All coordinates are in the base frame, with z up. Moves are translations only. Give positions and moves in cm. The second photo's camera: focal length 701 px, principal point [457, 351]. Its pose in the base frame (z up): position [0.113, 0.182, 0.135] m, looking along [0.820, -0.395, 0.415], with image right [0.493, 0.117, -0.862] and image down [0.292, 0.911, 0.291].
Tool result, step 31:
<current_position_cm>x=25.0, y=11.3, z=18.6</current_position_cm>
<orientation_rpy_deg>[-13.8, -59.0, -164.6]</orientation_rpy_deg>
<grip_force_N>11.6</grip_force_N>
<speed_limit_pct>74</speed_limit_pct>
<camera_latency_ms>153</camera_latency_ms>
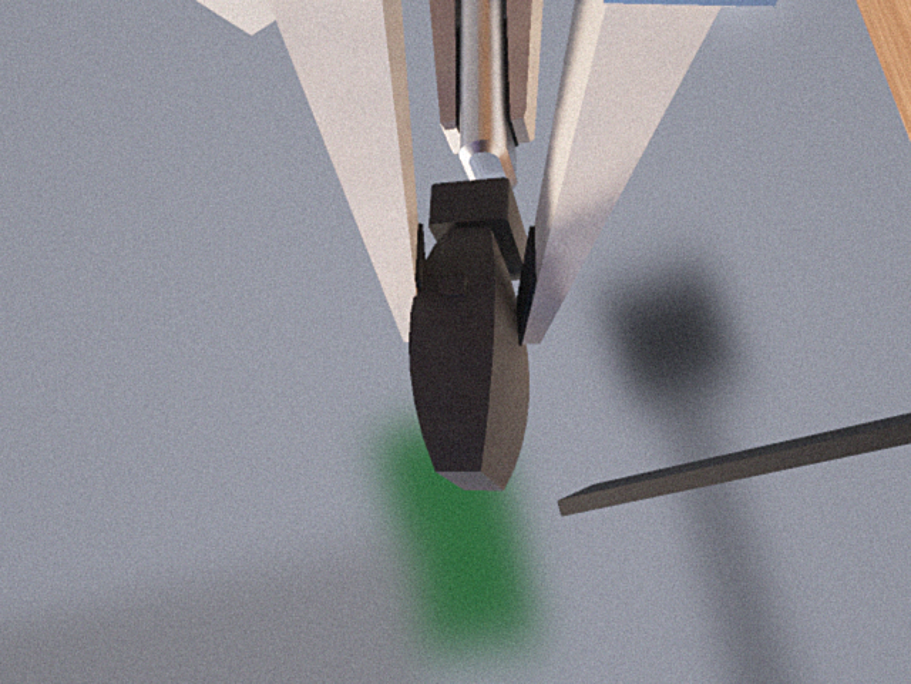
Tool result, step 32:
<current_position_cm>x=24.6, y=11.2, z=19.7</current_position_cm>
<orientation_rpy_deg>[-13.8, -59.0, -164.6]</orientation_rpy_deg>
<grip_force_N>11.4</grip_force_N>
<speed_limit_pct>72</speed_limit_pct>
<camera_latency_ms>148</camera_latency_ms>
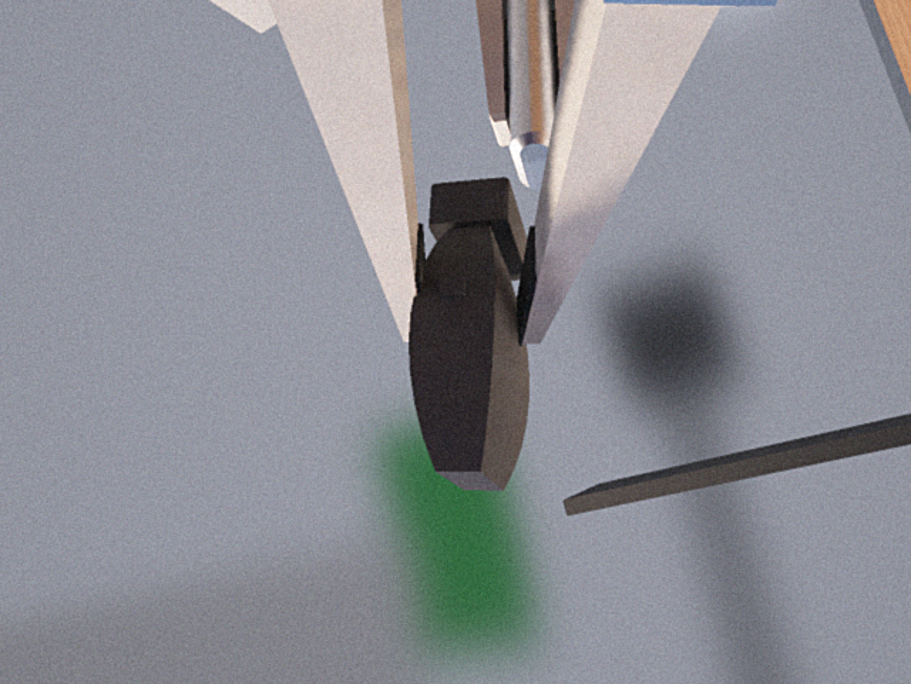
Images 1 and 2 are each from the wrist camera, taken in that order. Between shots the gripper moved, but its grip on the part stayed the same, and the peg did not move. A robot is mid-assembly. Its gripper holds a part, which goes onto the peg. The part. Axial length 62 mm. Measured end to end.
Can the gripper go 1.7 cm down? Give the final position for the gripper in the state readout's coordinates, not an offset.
x=24.6, y=11.2, z=18.0
